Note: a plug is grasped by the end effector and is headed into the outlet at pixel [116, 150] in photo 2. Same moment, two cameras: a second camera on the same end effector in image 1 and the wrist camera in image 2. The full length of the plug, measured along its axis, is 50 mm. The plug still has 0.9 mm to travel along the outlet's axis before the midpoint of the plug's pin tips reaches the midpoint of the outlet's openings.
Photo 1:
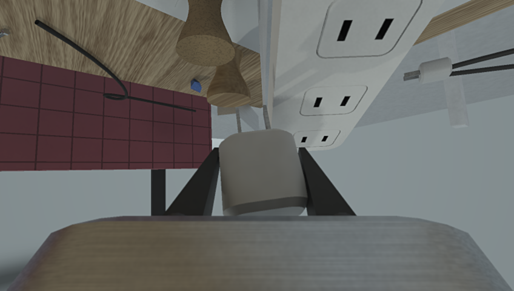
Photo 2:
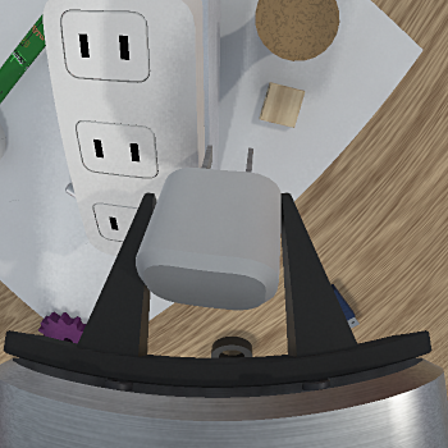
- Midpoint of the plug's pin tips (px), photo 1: (251, 110)
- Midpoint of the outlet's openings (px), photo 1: (331, 101)
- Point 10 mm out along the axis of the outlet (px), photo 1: (335, 120)
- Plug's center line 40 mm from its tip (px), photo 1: (263, 191)
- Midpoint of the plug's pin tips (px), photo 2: (230, 153)
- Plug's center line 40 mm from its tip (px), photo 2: (210, 257)
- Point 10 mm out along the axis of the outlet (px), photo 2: (107, 168)
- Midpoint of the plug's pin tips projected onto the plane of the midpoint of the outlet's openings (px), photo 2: (230, 151)
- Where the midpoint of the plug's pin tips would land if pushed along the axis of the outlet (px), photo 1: (250, 108)
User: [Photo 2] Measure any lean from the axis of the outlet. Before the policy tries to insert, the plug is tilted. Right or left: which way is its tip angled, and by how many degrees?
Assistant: Right, 4 degrees
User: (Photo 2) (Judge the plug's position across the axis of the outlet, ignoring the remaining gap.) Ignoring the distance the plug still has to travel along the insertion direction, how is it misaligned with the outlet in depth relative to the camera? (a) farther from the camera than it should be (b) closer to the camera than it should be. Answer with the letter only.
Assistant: b
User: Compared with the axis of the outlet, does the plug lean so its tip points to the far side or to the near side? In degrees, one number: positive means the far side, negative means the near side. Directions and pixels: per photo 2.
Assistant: -6
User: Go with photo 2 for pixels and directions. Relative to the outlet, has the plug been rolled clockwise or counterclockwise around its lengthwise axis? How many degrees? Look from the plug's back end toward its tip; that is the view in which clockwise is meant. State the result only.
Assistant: 0°
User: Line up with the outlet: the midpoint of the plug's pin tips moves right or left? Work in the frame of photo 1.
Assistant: Right
